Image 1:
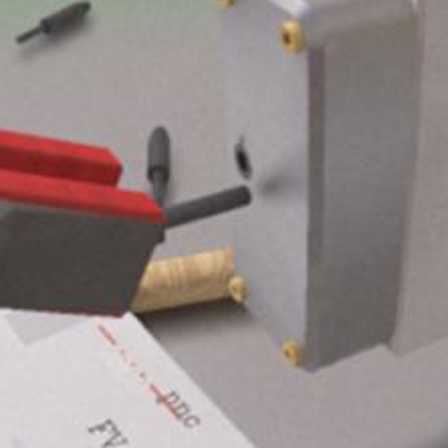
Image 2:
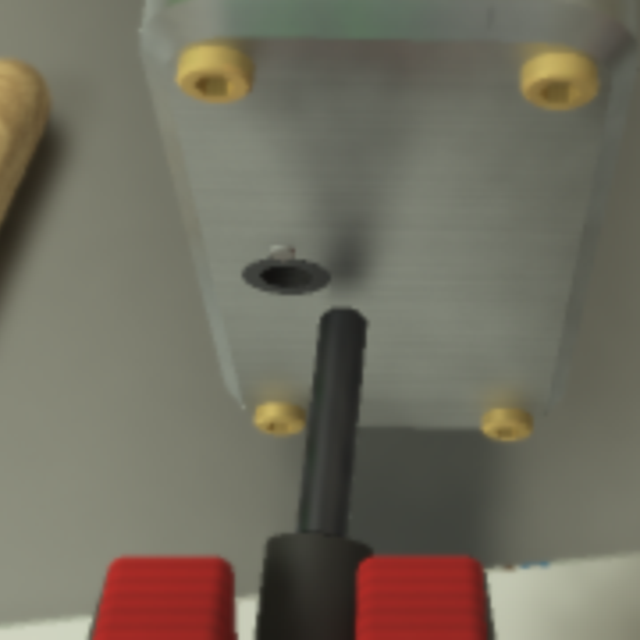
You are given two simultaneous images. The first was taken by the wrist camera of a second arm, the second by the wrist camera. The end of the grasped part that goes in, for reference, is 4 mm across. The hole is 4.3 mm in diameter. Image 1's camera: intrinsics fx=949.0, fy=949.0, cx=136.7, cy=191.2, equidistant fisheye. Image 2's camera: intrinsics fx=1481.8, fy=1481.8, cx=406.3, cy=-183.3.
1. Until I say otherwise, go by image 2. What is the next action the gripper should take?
Tilt the grasped part's back end 3° to the right, pivoting on its tip. Shift the grasped part 5.0 mm to the left and 3.7 mm toward the viewer. Then push it straight in.
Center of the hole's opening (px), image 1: [242, 161]
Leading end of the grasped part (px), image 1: [248, 194]
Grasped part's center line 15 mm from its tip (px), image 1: [172, 216]
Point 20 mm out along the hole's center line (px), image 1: [143, 191]
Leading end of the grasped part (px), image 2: [344, 313]
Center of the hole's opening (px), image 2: [286, 276]
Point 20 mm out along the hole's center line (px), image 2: [265, 539]
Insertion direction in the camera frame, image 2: [0.02, -0.76, 0.65]
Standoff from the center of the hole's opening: 1.3 mm
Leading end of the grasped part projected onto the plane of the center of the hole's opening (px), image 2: [345, 297]
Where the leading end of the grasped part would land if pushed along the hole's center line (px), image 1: [255, 192]
